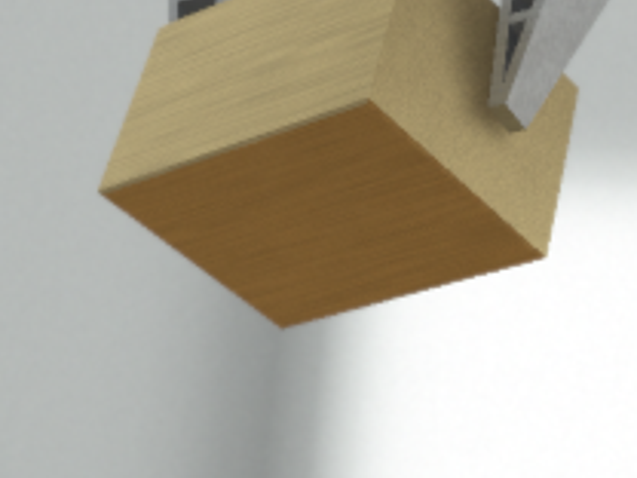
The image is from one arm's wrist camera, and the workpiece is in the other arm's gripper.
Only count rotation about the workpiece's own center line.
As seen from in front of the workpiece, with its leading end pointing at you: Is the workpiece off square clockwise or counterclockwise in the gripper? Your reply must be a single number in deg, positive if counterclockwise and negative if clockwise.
8
